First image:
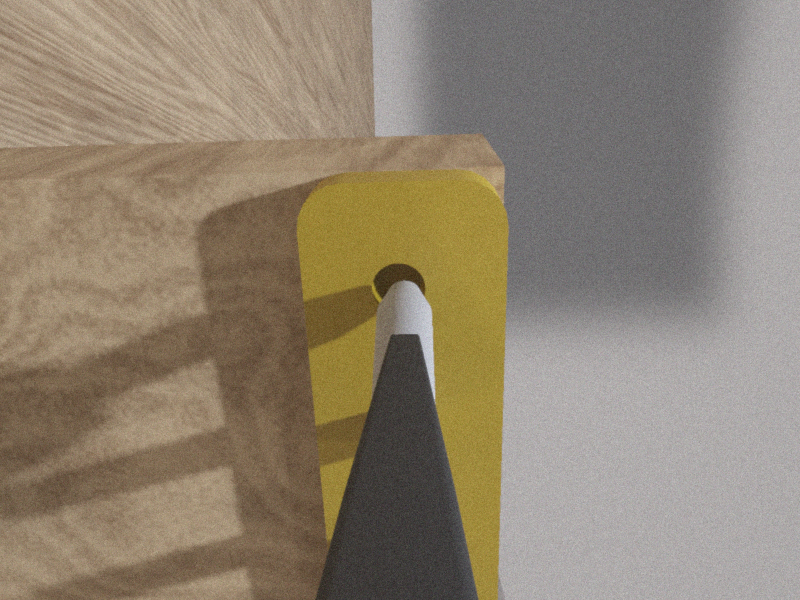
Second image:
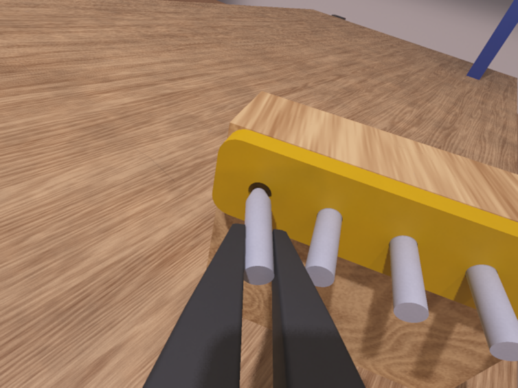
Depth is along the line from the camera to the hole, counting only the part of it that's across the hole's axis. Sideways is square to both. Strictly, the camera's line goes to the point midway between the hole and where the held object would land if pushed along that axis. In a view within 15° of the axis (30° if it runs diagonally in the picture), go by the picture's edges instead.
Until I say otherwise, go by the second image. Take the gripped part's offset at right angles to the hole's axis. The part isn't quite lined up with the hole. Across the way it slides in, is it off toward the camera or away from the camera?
toward
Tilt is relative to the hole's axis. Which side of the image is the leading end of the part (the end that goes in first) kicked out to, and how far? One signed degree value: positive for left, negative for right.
17°
